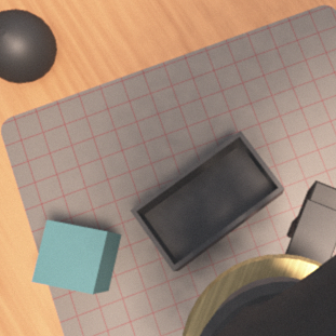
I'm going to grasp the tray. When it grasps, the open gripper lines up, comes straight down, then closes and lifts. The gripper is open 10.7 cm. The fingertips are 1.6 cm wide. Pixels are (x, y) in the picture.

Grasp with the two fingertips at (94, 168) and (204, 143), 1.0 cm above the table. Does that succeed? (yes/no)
no
